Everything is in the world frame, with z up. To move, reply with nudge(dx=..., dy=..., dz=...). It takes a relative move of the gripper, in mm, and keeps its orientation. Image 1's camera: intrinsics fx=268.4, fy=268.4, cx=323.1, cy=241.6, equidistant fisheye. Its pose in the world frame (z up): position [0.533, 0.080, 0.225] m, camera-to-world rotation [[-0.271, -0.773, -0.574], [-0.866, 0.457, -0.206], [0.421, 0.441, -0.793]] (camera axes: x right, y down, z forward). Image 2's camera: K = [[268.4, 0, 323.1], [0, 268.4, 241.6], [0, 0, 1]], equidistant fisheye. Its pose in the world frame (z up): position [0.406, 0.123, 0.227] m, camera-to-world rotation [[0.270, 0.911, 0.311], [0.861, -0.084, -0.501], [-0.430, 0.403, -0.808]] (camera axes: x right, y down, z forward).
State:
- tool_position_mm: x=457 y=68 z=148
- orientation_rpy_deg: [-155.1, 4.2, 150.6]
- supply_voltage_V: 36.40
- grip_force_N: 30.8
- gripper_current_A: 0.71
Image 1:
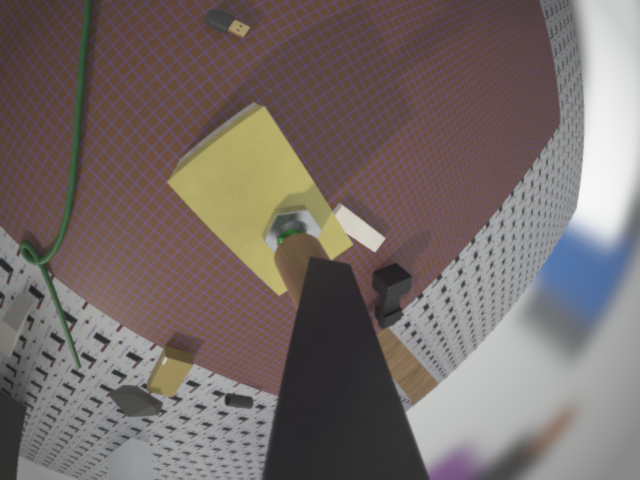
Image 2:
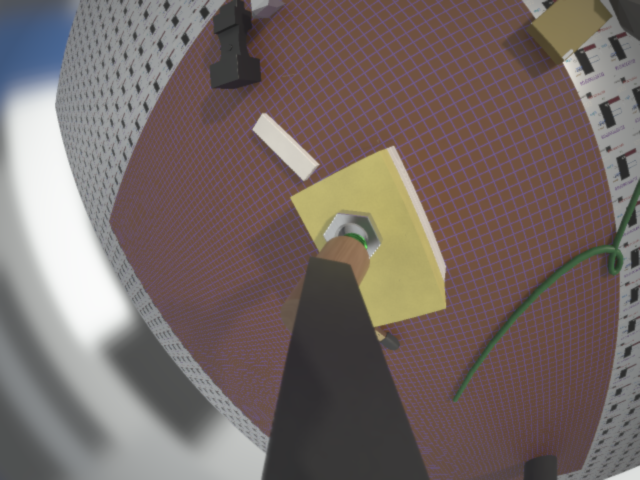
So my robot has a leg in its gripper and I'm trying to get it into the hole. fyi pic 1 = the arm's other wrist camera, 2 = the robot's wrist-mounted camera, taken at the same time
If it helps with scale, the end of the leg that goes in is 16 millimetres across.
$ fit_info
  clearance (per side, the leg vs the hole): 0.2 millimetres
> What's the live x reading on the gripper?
457 mm
